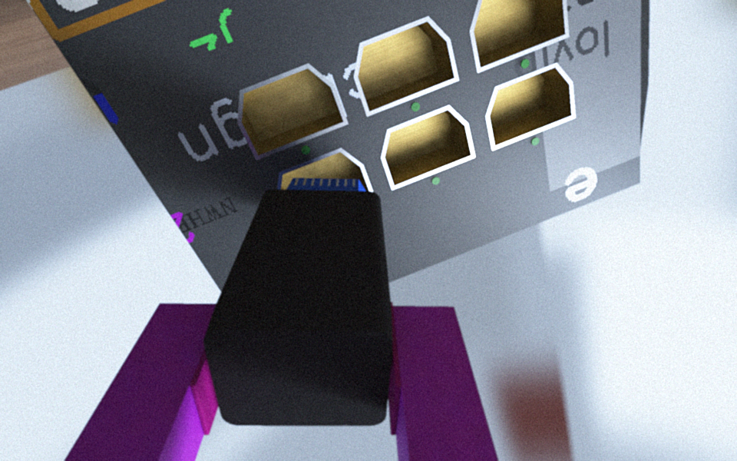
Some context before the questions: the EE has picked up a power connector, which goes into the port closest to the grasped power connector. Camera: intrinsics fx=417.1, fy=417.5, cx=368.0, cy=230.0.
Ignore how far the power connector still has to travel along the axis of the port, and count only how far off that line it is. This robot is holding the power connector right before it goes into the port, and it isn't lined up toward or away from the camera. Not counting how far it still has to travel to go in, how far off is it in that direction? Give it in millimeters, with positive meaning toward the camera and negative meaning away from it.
-1 mm
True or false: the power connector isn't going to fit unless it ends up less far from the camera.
True
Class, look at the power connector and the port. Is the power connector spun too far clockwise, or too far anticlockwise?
clockwise
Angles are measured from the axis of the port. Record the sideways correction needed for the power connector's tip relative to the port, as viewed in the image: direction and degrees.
Left, 9.9°
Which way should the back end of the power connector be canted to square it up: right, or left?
It should be canted right.
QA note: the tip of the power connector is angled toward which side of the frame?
Right
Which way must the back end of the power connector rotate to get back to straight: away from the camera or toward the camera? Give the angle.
Toward the camera, 2.0°
